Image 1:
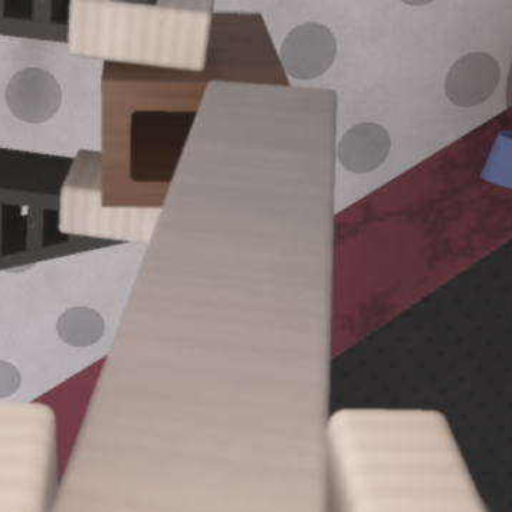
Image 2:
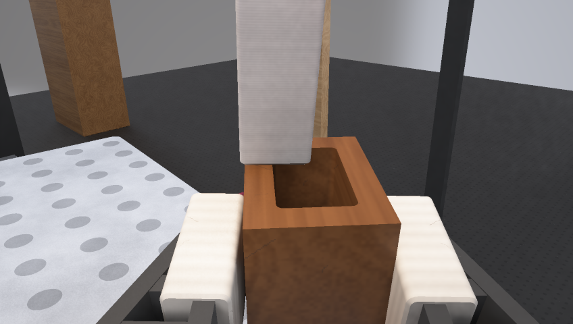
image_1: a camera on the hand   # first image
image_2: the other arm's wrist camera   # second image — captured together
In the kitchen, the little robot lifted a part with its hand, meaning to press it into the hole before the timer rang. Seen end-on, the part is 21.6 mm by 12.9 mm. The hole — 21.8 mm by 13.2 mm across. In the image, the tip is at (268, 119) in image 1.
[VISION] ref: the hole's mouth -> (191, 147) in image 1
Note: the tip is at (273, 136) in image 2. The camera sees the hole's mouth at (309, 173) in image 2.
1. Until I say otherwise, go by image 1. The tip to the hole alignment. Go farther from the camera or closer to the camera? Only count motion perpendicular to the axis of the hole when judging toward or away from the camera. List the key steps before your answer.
Image 1: tip at (268, 119), hole at (191, 147)
Image 2: tip at (273, 136), hole at (309, 173)
Let g be the gap along the axis, d the offset away from image 1's camera, and s the offset to the right in image 1
s ≈ 13.9 mm
In image 1 it looks -3.0 mm out along the axis: 0.37 g + 0.92 d - 0.11 s = -3.0
In image 2 it looks 7.4 mm out along the axis: 0.88 g + 0.19 d + 0.44 s = 7.4
Solving: g = 2.0 mm, d = -2.4 mm
Final answer: Farther
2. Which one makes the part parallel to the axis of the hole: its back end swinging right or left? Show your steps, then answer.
Tip at (268, 119)
50 mm back along its center line: (241, 262)
If it were straight, that would be at (312, 258)
The difference has a component of 70.8 px left
At about 8.03 px/mm, that's 70.8 / 8.03 = 8.8 mm
Its back end leans asin(8.8 / 50) = 10° that way, so its tip points right
Final answer: Right
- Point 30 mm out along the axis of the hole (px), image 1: (200, 223)
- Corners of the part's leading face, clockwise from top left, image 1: (214, 84), (330, 93), (322, 154), (210, 144)
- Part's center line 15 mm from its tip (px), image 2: (274, 67)
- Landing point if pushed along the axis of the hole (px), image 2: (273, 144)
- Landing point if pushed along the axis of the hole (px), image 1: (267, 115)
